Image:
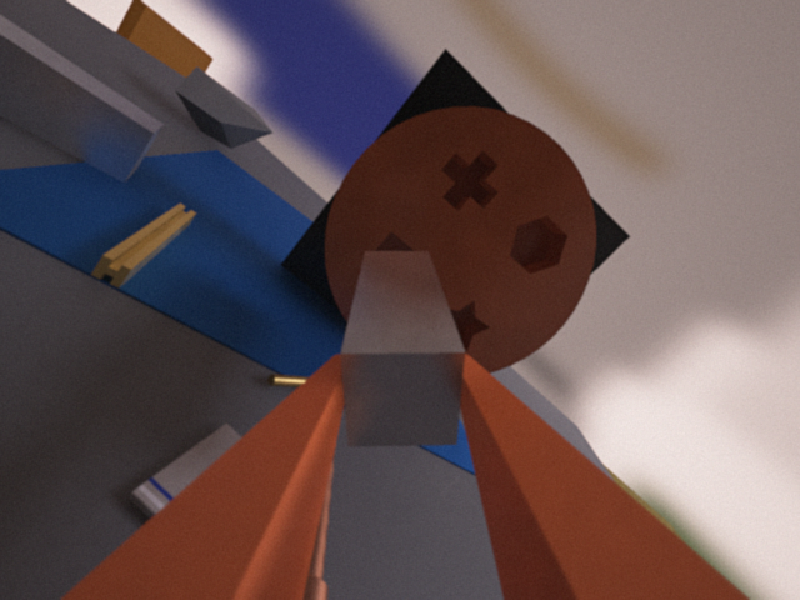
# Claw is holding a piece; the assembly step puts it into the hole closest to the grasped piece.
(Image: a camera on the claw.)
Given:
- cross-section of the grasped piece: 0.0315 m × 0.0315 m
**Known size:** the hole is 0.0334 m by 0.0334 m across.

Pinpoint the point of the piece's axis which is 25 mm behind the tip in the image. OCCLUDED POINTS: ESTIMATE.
(397, 300)

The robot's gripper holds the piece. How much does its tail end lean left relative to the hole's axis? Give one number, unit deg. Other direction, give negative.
-1.4

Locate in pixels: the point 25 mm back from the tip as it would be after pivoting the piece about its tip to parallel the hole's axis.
(396, 293)

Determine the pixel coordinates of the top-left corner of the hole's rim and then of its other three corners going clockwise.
(391, 231), (432, 266), (397, 305), (357, 272)

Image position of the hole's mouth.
(394, 269)

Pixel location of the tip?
(396, 280)

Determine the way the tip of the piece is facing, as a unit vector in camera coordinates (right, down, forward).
[-0.03, -0.41, 0.91]

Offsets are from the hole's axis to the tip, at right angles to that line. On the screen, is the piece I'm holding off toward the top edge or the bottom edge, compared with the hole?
top

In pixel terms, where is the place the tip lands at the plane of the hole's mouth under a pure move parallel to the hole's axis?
(397, 266)

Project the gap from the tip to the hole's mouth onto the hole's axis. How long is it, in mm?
Can't tell exactly when looking along the axis: probably 33 to 55 mm. A side view would settle it.

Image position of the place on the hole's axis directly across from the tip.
(393, 284)

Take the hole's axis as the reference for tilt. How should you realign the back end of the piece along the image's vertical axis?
Tilt it up

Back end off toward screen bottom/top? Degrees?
Toward screen bottom, 8.0°
